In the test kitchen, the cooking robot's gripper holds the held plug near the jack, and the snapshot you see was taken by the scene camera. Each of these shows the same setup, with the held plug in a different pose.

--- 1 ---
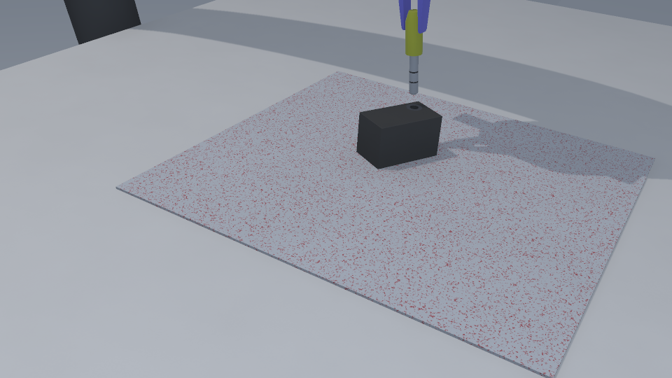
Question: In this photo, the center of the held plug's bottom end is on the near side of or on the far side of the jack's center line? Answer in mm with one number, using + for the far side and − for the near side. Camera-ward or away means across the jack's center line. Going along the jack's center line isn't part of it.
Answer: 2.8

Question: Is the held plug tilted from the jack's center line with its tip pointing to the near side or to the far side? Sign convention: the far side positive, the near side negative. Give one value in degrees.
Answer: 1

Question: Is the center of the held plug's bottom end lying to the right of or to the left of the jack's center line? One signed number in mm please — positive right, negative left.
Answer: -1.6

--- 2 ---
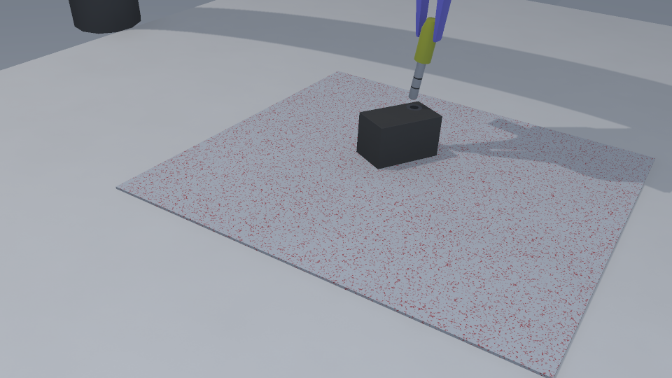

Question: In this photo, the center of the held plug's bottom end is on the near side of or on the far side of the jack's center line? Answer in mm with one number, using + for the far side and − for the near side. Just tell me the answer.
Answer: 1.1

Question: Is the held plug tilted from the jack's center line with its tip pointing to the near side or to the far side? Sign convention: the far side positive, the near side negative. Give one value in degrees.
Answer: 4

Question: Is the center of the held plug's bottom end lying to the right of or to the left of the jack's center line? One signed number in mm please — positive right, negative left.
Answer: -2.0

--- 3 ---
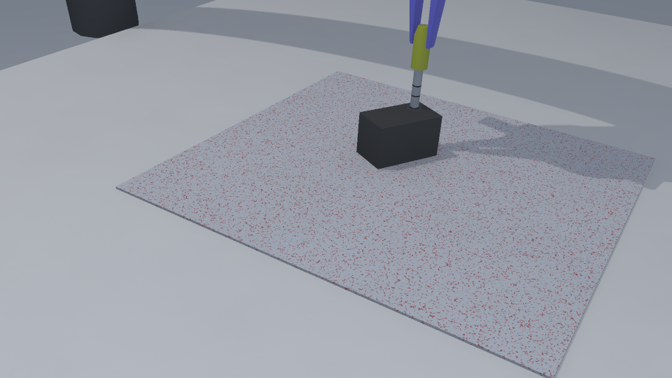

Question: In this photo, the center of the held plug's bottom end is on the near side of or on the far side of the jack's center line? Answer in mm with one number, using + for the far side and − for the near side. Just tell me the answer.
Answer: 0.0

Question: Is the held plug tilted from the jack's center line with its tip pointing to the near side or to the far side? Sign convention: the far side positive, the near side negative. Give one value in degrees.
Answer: 0

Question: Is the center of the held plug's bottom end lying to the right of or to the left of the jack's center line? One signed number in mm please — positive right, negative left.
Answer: 0.0

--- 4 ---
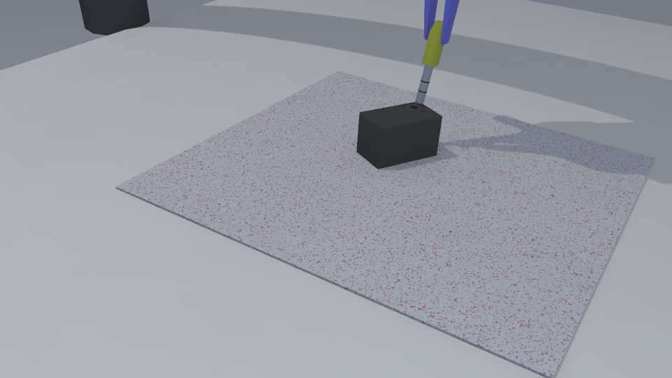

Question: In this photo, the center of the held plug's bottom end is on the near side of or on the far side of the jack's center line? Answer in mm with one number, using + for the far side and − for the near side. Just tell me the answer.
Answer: 5.3

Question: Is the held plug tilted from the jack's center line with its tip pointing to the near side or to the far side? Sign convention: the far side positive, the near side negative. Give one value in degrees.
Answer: -4

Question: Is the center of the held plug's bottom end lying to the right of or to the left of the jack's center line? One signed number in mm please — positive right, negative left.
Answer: 3.2

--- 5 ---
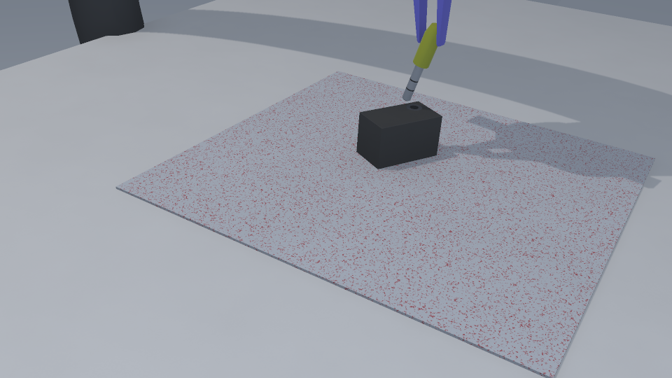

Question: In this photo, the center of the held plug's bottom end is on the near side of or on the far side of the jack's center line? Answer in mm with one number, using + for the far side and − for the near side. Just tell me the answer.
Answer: 0.9

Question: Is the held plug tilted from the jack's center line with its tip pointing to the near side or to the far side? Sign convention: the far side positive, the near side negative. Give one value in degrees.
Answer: 7

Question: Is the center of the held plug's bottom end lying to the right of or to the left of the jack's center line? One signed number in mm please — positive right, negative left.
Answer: -6.5
